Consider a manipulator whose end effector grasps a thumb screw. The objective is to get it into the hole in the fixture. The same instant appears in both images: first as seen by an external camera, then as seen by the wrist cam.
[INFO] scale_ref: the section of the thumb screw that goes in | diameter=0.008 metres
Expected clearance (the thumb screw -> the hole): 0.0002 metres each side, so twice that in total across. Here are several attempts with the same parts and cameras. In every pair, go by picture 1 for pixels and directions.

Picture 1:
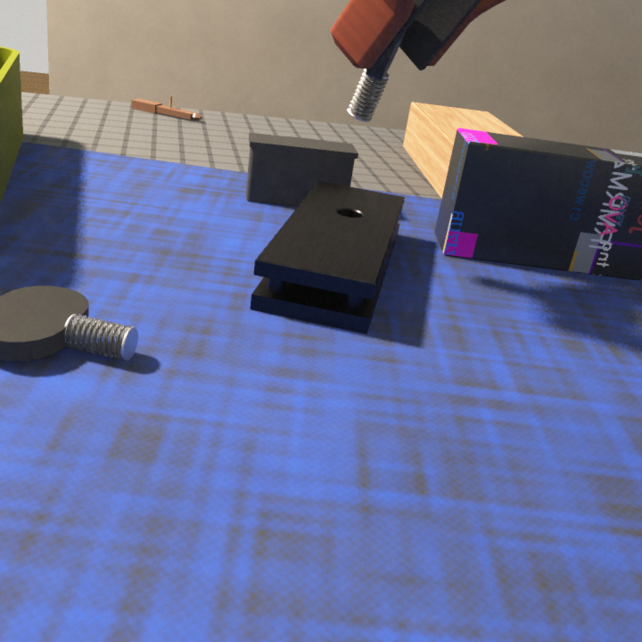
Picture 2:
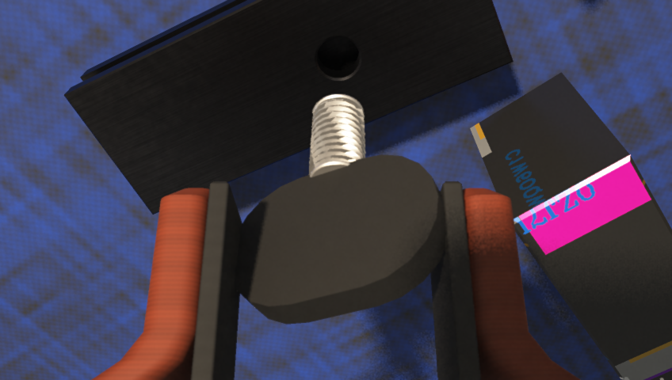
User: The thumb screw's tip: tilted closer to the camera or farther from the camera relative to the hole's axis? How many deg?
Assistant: Farther, 10°
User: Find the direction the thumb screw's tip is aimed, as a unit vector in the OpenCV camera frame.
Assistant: [-0.35, 0.74, 0.58]
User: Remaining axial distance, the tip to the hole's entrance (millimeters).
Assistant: 30 mm

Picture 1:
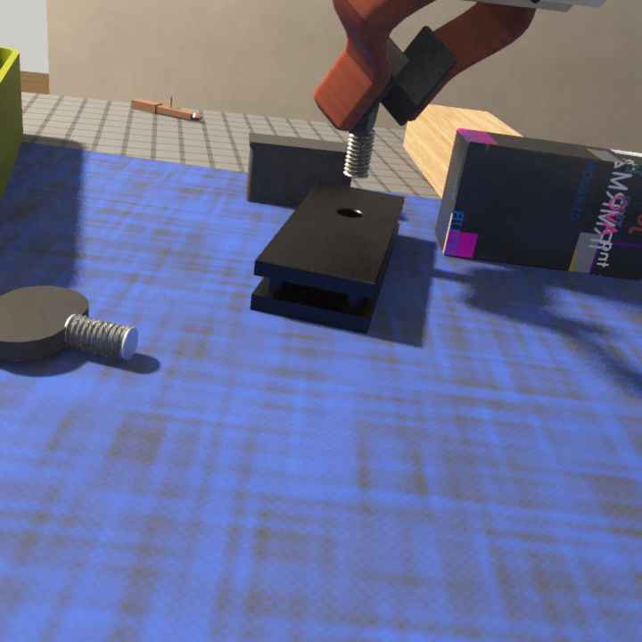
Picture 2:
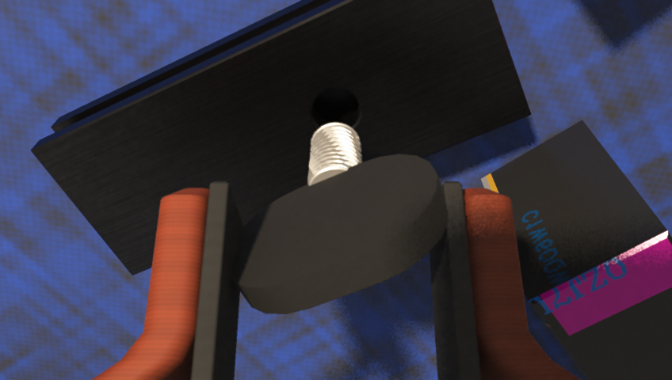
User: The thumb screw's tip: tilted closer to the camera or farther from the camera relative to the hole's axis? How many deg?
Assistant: 0°
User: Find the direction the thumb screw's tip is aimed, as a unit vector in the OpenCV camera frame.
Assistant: [-0.13, 0.89, 0.44]
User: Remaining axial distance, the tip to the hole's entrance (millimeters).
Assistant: 12 mm

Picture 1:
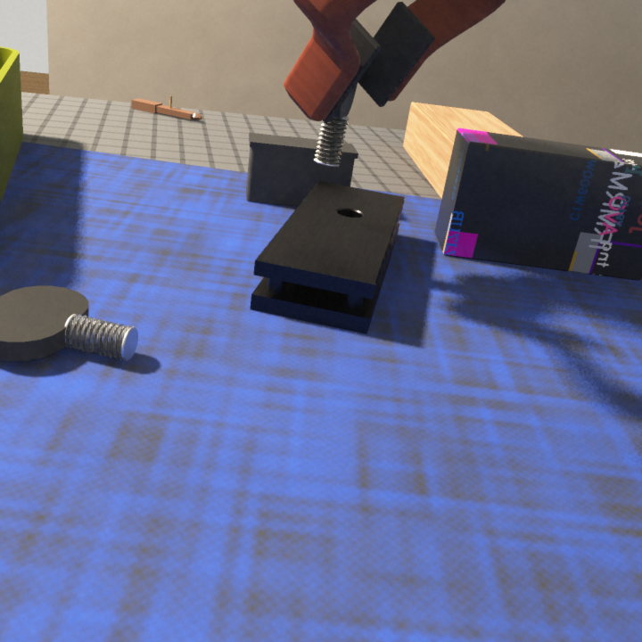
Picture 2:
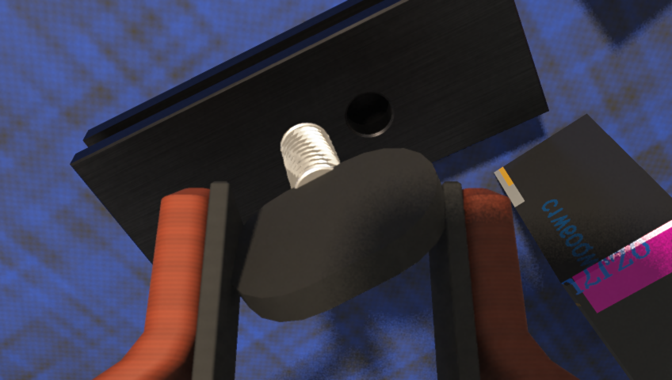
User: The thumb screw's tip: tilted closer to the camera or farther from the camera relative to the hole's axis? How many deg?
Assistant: Closer, 5°
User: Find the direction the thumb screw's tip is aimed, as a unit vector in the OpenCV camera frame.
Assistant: [-0.20, 0.91, 0.36]
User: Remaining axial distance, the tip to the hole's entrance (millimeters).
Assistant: 17 mm
